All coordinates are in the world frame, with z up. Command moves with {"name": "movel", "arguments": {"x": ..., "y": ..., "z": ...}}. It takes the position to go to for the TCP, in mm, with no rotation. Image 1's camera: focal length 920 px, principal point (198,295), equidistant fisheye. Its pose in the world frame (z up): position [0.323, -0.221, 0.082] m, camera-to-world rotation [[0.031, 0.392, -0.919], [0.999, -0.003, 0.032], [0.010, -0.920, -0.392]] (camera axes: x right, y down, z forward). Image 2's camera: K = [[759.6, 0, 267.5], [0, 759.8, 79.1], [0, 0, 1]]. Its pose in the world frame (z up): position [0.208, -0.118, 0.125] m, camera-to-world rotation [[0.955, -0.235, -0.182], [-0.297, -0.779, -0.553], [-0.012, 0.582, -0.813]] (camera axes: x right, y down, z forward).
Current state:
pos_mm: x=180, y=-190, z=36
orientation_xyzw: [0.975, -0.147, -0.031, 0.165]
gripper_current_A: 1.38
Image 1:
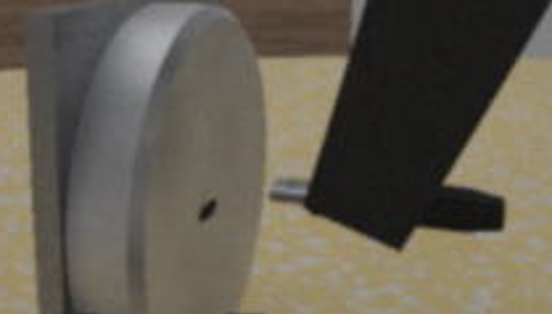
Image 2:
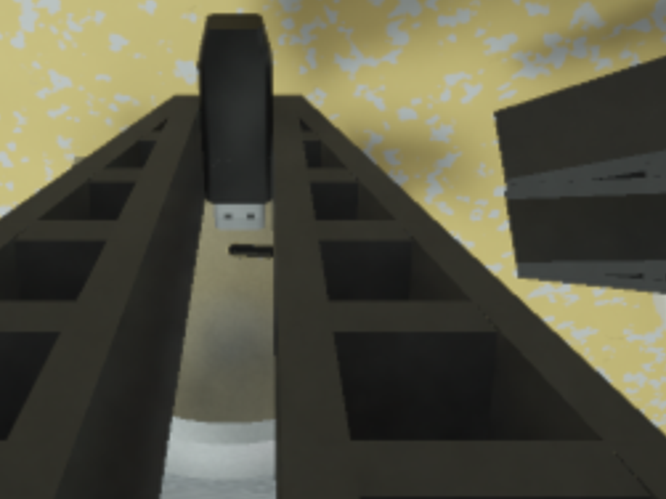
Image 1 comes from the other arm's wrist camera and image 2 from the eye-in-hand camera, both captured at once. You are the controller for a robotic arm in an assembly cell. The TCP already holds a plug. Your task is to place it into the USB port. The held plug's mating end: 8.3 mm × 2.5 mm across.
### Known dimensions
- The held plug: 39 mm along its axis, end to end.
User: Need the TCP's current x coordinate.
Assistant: 180 mm
